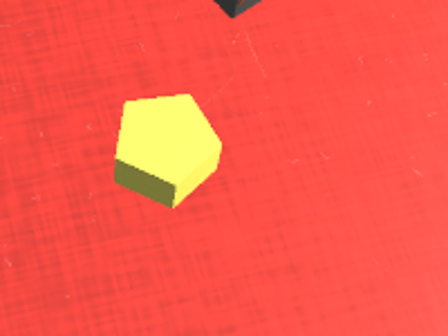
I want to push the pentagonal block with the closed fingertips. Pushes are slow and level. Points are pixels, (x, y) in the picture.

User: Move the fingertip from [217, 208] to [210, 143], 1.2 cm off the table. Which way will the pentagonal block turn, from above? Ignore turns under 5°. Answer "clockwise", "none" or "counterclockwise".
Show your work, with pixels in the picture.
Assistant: In the picture, it goes mostly up.
The center of mass is at [164, 148].
The push's line passes right of the center of mass.
Pushing up, right of the center of mass, turns it counterclockwise.
Answer: counterclockwise
